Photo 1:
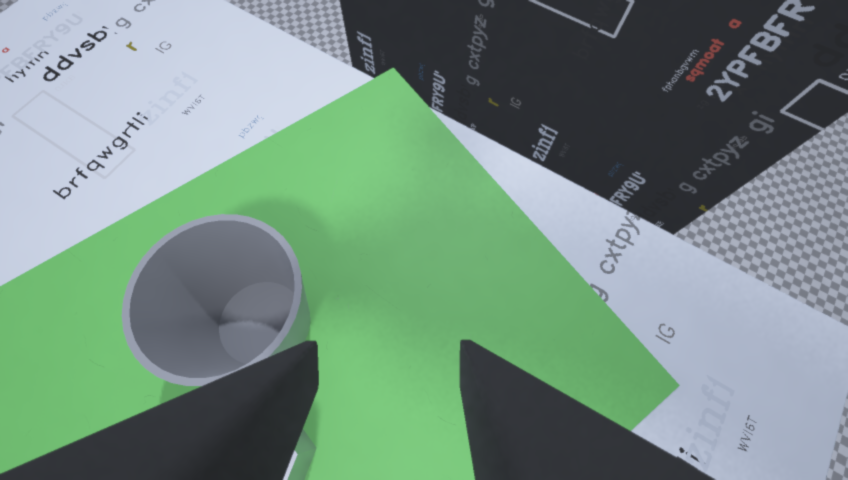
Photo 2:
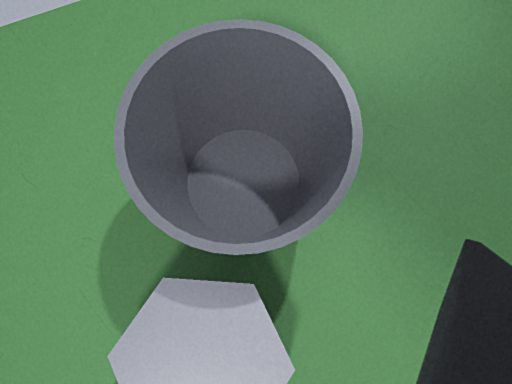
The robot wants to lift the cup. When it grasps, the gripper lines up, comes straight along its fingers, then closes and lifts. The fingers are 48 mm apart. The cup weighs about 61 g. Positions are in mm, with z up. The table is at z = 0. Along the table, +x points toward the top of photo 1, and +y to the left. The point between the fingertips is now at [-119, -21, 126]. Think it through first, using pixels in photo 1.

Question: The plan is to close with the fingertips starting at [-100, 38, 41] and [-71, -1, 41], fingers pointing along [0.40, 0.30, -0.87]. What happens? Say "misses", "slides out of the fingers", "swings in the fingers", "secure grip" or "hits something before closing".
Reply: Open fingertips: [291, 344] and [365, 292]
Their height above the table: 41 mm
Way in: a finger hits the cup at [275, 350].
Answer: hits something before closing
